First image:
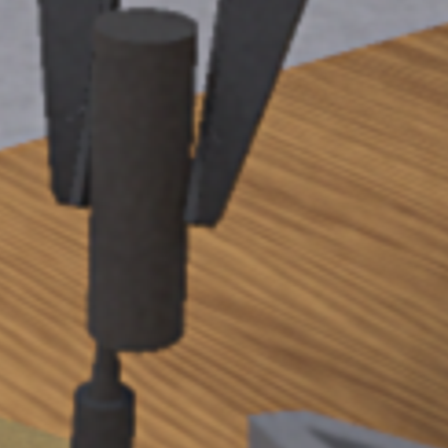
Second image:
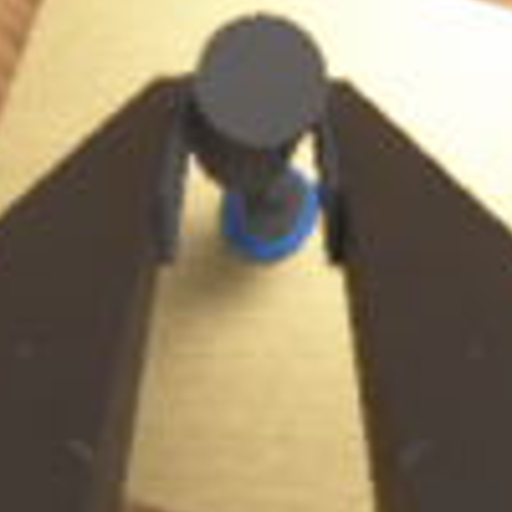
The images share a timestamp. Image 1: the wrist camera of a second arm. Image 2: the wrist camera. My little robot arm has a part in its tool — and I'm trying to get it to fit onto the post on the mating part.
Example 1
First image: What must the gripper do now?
Move the part 4.0 mm to the left and 7.0 mm further from the camera. Then push it straight on.
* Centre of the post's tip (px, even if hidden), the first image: x=108, y=331
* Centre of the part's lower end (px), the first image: x=135, y=330
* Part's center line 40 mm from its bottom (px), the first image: x=144, y=76
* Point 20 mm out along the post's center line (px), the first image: x=114, y=211
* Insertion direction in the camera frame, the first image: [-0.03, 0.93, 0.38]
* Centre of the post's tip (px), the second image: x=277, y=190
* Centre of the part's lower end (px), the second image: x=243, y=142
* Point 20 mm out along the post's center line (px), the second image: x=284, y=175
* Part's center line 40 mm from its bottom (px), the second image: x=258, y=90
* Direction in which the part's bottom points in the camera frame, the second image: [-0.06, 0.28, 0.96]
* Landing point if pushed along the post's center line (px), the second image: x=242, y=145
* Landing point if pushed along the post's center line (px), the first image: x=133, y=355
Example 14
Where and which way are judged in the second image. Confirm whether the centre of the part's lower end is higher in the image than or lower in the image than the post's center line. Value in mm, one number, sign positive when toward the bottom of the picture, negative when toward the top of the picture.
-6.4
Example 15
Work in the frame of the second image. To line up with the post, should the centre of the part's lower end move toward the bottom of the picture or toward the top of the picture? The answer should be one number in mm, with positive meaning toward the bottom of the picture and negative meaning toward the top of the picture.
6.4
